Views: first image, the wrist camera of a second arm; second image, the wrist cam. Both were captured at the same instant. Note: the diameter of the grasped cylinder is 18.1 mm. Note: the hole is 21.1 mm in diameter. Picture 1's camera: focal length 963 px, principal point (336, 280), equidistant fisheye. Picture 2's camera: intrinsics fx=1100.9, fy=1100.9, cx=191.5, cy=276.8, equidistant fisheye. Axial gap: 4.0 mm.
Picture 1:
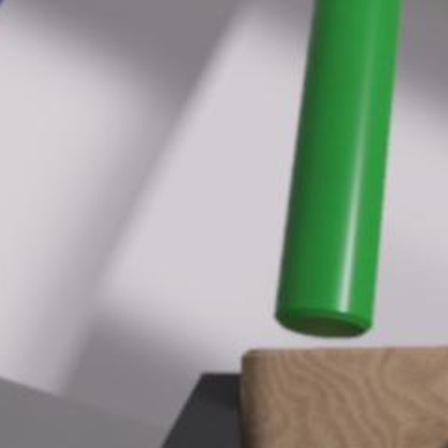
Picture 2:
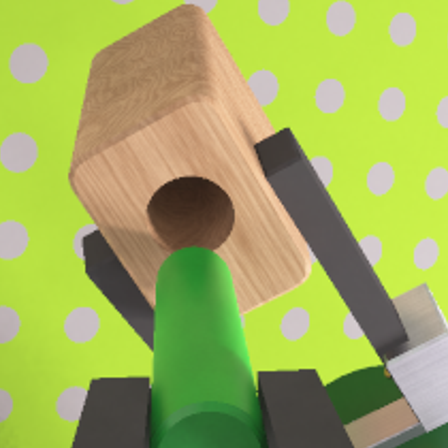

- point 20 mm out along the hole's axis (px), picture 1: (358, 249)
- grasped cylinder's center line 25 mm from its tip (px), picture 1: (335, 199)
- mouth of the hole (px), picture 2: (190, 217)
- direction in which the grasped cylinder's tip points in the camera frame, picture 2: [-0.02, -0.25, 0.97]
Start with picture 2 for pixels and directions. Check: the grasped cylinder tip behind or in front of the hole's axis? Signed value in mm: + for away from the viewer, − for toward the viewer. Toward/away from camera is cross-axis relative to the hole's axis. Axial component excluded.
15.3
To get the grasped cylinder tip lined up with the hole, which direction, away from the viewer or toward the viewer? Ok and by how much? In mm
15.3 mm toward
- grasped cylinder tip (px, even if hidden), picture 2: (194, 282)
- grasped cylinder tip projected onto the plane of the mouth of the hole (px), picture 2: (193, 274)
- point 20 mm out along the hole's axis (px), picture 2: (192, 255)
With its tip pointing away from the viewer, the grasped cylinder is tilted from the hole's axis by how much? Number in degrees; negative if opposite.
13
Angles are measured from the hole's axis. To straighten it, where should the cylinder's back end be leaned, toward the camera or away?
It should be leaned away from the camera.
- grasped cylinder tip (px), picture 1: (322, 328)
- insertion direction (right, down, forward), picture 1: [0.01, 0.99, -0.10]
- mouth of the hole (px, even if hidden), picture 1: (359, 351)
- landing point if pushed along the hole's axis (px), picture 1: (322, 350)
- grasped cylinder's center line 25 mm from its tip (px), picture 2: (196, 311)
